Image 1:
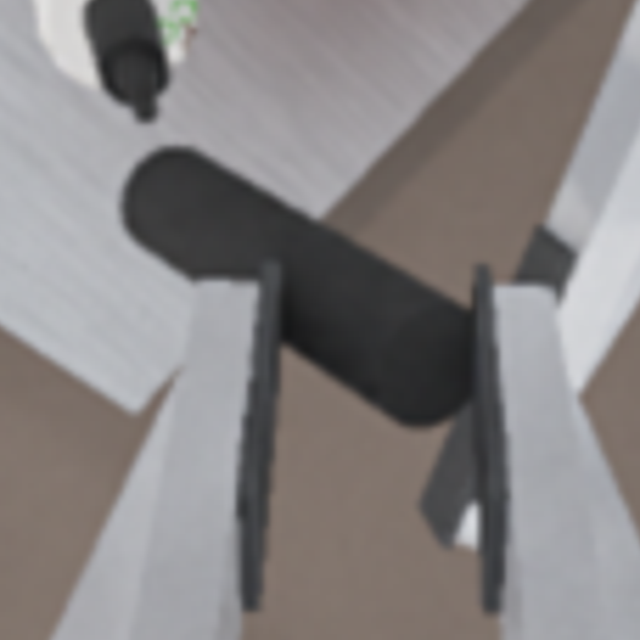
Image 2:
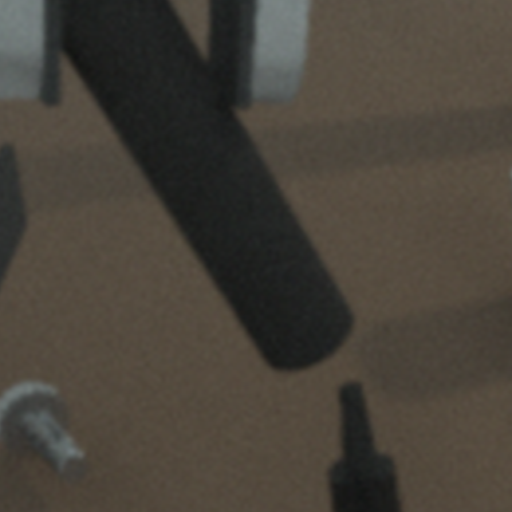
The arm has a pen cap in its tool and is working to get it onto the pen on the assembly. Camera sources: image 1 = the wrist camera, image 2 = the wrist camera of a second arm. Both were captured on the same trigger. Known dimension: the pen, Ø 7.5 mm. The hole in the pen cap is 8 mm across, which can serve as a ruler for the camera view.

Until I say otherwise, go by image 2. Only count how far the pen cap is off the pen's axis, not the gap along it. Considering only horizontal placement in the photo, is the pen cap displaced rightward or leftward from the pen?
It's displaced leftward.

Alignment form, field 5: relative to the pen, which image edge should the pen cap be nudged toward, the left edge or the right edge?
Right edge

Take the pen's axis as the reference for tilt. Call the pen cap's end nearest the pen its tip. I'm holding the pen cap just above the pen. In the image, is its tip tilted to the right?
Yes

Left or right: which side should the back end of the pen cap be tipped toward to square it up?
Right

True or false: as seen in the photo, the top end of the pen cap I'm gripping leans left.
True

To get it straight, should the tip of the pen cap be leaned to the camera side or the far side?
Lean it 11° to the camera side.

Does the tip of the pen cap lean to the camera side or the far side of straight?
It leans to the far side, by 11°.

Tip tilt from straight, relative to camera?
11° away from the camera.

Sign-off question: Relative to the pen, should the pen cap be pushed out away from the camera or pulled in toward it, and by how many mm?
In toward the camera, 6.4 mm

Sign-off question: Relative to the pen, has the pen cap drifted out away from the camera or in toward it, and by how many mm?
Out away from the camera, 6.4 mm
